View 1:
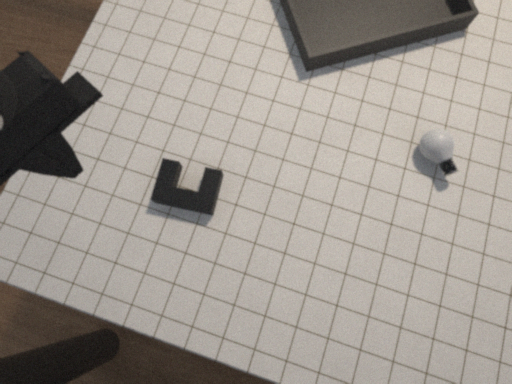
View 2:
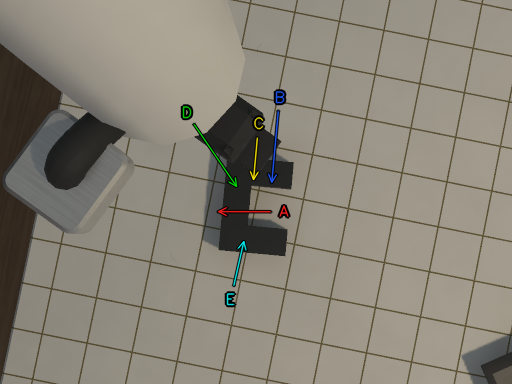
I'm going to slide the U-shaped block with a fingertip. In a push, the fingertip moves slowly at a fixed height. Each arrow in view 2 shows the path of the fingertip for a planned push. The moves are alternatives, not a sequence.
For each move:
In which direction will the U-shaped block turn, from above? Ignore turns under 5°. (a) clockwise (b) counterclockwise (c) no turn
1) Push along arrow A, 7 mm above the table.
a
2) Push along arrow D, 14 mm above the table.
a
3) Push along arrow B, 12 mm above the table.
a
